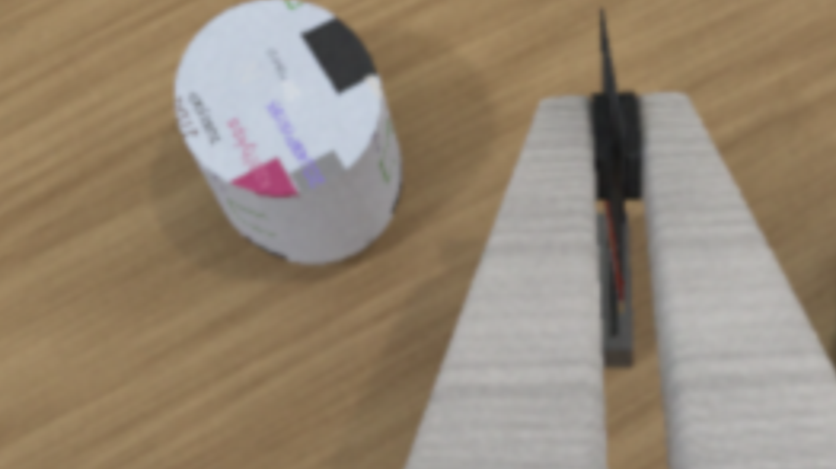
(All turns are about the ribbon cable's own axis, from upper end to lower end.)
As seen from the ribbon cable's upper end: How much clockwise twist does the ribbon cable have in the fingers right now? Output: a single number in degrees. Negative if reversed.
-5

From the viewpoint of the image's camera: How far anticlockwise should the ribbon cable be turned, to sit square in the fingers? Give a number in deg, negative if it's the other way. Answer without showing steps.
-5

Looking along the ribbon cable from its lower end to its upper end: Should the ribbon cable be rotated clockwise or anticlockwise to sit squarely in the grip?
anticlockwise
